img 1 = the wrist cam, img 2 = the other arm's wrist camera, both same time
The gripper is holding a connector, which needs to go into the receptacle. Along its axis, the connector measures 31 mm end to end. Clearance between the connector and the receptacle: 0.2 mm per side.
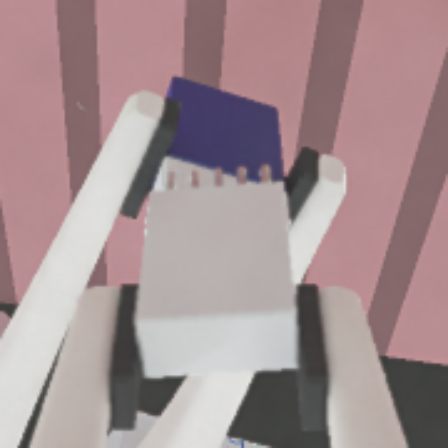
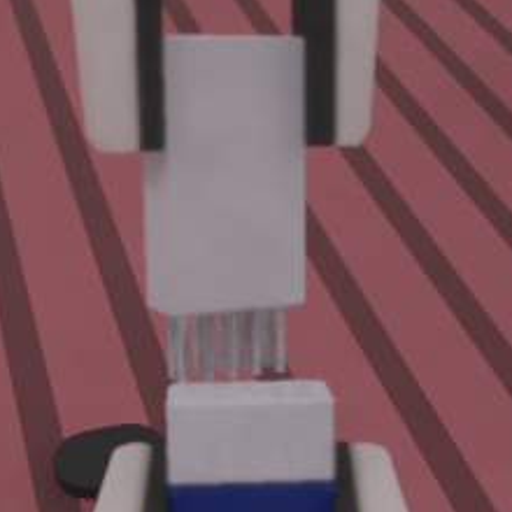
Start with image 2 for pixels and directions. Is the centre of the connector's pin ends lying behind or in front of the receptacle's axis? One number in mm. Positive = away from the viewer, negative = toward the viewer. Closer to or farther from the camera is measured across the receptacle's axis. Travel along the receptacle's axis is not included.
6.0
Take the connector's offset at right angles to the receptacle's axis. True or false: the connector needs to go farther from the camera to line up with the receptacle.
False
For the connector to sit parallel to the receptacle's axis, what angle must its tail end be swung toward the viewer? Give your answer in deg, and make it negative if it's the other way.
0
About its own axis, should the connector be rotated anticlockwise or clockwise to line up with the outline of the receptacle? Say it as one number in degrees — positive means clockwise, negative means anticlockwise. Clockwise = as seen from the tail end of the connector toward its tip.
23
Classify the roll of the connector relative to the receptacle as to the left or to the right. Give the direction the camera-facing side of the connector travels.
right
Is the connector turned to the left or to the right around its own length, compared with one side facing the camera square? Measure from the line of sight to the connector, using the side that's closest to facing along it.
right
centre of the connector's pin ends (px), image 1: [218, 182]
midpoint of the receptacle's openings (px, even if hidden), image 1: [216, 233]
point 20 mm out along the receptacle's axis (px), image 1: [215, 333]
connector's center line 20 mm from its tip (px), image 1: [218, 278]
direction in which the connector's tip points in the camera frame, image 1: [0.00, -0.48, 0.88]
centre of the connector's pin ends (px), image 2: [227, 374]
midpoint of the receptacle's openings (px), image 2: [248, 390]
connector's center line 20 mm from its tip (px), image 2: [223, 164]
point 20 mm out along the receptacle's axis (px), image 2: [245, 168]
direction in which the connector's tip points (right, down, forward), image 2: [0.01, 0.97, 0.23]
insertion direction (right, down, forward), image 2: [0.01, 0.97, 0.23]
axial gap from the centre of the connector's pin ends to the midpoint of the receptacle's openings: 0.2 mm
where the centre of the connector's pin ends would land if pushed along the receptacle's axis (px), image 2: [227, 375]
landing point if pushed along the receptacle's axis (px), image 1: [218, 182]
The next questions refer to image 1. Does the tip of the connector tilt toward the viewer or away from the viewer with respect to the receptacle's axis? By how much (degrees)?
0°
